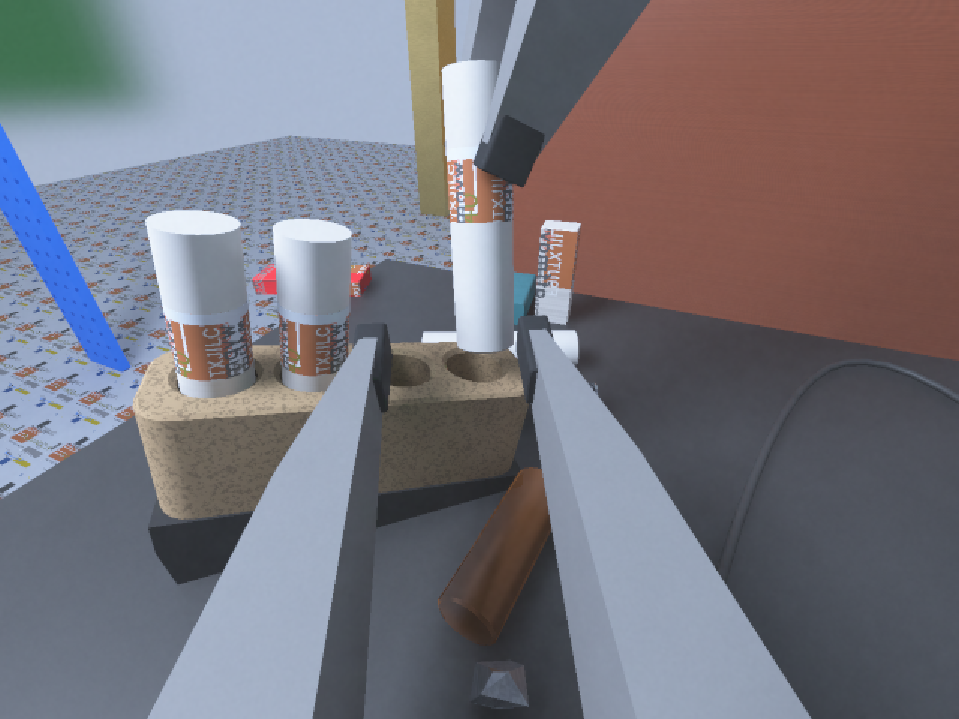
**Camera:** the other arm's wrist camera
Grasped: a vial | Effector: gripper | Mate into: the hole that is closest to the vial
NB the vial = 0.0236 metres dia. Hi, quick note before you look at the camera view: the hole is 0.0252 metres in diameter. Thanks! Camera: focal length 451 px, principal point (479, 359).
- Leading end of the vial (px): (485, 345)
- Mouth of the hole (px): (475, 363)
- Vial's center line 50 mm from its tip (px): (481, 217)
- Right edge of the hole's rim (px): (503, 369)
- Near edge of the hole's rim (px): (472, 378)
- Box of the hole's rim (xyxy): [446, 348, 503, 379]
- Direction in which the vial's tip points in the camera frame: [0.04, 0.94, 0.34]
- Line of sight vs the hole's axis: 59°
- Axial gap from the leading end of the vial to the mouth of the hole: 12.4 mm
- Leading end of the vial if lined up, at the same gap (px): (480, 338)
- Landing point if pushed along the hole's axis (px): (480, 370)
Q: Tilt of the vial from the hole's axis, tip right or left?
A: Right
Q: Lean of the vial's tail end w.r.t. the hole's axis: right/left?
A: Left
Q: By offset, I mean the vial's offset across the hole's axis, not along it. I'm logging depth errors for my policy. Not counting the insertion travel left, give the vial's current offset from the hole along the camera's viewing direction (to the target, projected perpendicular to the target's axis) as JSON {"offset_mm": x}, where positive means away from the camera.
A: {"offset_mm": -4.7}
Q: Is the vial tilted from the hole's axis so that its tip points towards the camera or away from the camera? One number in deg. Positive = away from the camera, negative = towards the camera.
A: -10
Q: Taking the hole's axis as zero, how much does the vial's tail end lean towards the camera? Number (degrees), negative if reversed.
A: -10
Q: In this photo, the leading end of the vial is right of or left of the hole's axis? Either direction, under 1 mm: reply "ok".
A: Right
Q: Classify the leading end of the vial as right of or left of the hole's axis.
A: Right
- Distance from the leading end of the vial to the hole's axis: 5.4 mm
